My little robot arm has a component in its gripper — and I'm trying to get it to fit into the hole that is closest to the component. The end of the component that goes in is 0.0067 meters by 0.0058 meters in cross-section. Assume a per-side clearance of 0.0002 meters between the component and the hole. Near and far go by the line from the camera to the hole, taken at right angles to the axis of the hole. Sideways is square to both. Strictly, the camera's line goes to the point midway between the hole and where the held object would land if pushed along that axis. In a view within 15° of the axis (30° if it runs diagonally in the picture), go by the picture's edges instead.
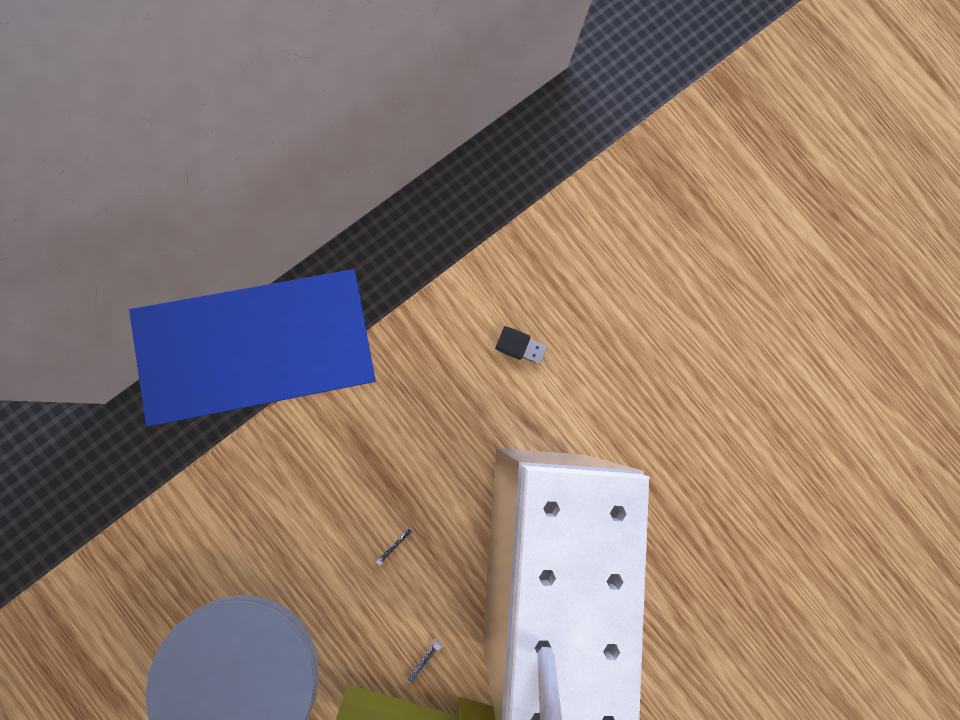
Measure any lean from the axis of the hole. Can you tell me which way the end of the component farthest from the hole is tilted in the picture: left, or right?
Left
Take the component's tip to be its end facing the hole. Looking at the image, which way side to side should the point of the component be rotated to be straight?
Left
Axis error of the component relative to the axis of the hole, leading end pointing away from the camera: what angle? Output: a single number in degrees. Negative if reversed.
4
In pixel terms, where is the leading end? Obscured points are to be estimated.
[545, 654]
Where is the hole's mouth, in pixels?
[543, 648]
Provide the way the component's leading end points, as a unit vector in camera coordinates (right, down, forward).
[0.09, 0.12, 0.99]
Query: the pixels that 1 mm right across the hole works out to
2.5
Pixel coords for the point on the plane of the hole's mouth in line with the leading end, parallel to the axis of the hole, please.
[543, 648]
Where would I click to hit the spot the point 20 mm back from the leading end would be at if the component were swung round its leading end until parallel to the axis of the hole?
[556, 679]
